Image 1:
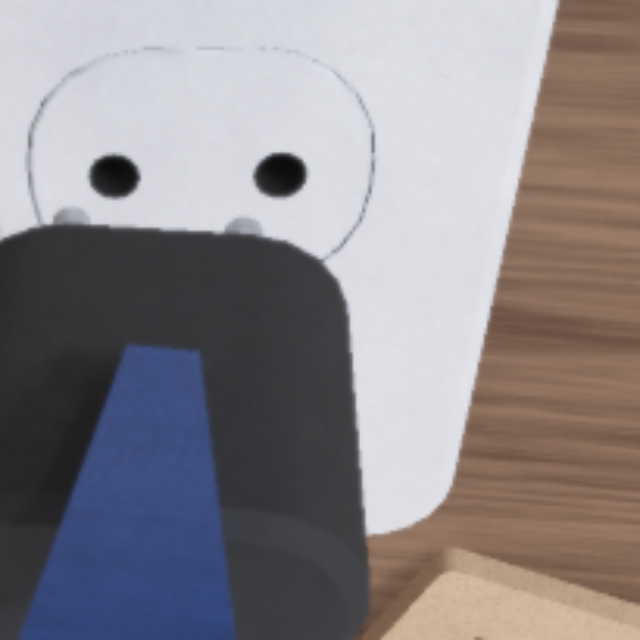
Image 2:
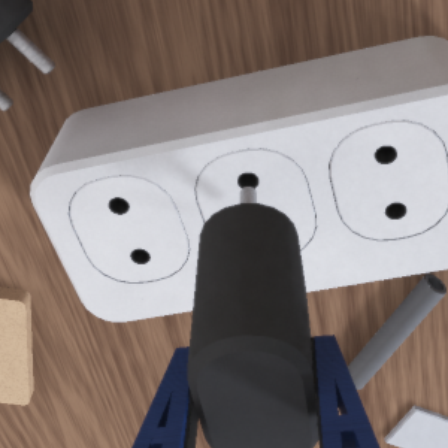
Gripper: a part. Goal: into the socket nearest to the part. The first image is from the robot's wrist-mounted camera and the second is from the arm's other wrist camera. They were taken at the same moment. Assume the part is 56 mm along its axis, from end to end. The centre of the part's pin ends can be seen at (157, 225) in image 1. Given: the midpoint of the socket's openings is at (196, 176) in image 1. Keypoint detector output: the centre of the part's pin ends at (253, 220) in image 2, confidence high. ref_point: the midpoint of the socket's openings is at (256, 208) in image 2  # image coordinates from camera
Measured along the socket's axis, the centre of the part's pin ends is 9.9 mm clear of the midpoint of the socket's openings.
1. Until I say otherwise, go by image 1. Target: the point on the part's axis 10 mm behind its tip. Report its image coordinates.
(153, 281)
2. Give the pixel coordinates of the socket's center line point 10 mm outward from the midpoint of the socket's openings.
(190, 228)
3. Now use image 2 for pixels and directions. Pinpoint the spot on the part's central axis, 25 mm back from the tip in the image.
(254, 292)
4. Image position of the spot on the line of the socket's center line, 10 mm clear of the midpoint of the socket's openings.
(256, 231)
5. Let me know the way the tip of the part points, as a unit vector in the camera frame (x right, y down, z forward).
[0.01, -0.50, 0.86]
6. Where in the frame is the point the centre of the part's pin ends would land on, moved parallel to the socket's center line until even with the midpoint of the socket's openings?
(254, 197)
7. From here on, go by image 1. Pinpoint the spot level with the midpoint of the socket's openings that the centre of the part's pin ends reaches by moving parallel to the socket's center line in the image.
(163, 174)
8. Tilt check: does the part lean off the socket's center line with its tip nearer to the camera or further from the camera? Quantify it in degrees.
1° further
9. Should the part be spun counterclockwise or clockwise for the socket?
Counterclockwise
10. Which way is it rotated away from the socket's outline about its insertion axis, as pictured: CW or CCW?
CW
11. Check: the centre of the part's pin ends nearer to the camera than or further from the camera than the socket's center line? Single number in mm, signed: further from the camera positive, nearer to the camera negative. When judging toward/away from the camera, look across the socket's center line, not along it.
0.1
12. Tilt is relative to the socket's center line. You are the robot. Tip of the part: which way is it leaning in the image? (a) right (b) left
b
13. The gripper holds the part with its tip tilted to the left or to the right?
The tip is tilted to the left.
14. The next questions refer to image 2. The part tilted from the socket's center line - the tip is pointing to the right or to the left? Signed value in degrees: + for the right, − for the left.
-1
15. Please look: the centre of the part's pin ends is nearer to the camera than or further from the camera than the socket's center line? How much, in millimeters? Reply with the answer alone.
3.7 mm nearer
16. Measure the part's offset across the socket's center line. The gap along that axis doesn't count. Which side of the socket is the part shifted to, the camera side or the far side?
The camera side, 3.7 mm.
